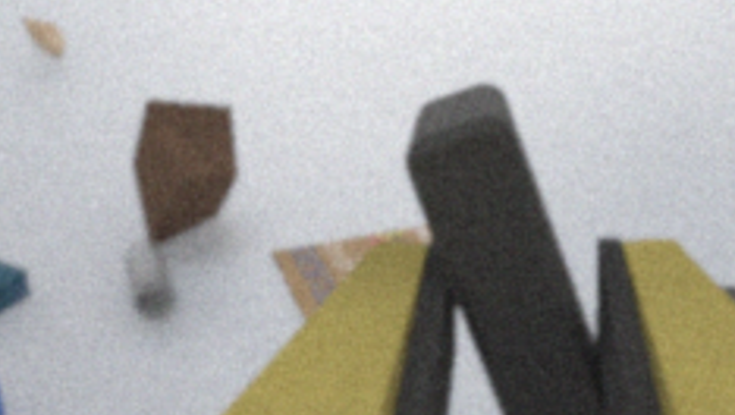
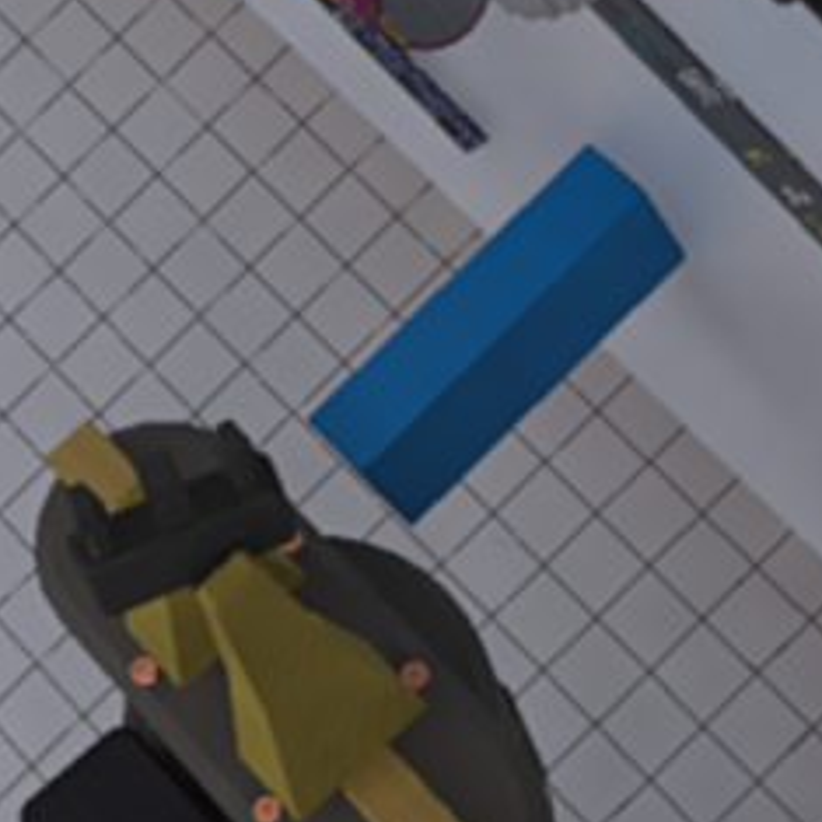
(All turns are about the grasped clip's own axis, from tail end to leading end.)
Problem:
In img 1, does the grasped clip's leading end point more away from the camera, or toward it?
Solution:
Away
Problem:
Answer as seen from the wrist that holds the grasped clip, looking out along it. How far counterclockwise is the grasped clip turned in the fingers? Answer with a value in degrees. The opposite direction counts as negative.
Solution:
19
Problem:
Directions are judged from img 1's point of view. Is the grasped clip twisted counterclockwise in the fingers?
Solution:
Yes
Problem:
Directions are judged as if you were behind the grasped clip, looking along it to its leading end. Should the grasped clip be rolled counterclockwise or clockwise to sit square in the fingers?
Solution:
Clockwise
